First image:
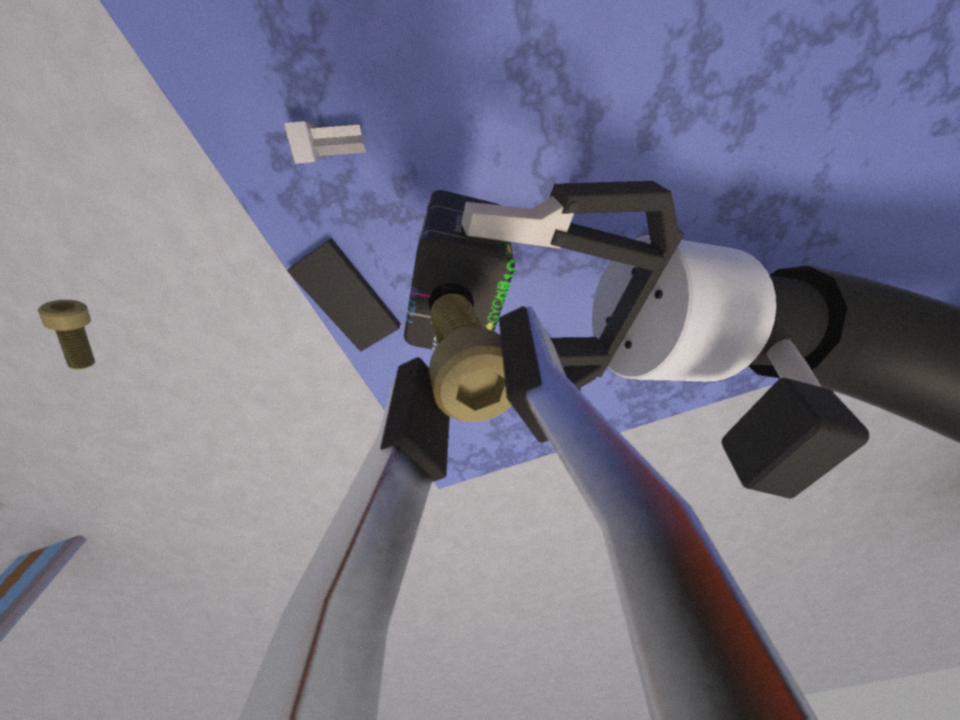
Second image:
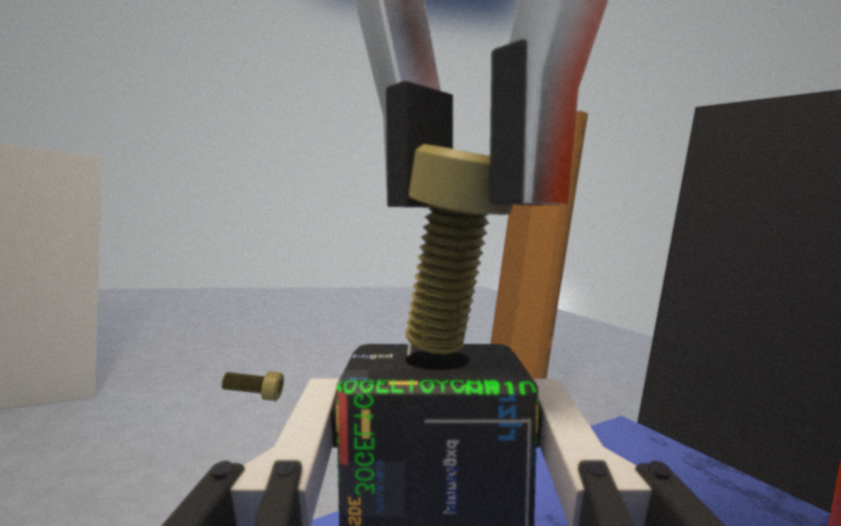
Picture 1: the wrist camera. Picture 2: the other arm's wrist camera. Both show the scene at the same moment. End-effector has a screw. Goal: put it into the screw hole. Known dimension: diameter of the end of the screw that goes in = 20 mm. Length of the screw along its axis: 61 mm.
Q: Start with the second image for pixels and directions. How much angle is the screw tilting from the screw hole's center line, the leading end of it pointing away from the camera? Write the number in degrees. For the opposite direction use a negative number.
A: 10
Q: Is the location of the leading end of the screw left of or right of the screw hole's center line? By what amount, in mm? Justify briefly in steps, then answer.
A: Leading end at (434, 340), screw hole at (437, 359)
Gap along the axis ≈ 6.5 mm
Pushed straight in, it lands at (434, 359)
Its miss has a component of 3.2 px left
Scale that way ≈ 3.02 px/mm
Offset = 3.2 / 3.02 = 1.1 mm
=> left, 1.1 mm
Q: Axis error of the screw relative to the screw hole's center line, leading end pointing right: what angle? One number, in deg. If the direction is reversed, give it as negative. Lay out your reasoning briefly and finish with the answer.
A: Leading end at (434, 340)
50 mm back along its center line: (462, 189)
If it were straight, that would be at (434, 186)
The difference has a component of 27.3 px right
At about 3.26 px/mm, that's 27.3 / 3.26 = 8.4 mm
Its rear end leans asin(8.4 / 50) = 10° that way, so its leading end points left
=> -10
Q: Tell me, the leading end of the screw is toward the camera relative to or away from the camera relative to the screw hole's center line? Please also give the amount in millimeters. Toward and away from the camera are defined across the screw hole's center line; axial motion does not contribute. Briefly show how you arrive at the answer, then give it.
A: The second image: leading end at (434, 340), screw hole at (437, 359)
The first image: leading end at (451, 313), screw hole at (451, 303)
Let g be the gap along the axis, d the offset away from the second image's camera, and s the offset to the right in the second image
s ≈ -1.1 mm
In the second image it looks 6.0 mm out along the axis: 0.95 g + 0.32 d = 6.0
In the first image it looks 0.3 mm across the axis (right is positive): -0.99 d + 0.17 s = 0.3
Solving: g = 6.5 mm, d = -0.5 mm
=> toward, 0.5 mm
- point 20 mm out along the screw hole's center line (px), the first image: (449, 327)
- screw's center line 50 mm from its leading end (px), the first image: (474, 372)
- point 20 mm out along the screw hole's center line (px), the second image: (437, 299)
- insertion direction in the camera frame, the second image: [0.00, 0.99, 0.10]
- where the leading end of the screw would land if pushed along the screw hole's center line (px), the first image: (451, 305)
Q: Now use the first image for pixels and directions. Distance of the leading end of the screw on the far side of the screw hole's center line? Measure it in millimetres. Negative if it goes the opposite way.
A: 1.1
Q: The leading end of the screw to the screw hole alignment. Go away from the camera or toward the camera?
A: toward
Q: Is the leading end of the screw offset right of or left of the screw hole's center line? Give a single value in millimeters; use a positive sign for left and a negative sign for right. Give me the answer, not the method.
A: -0.3
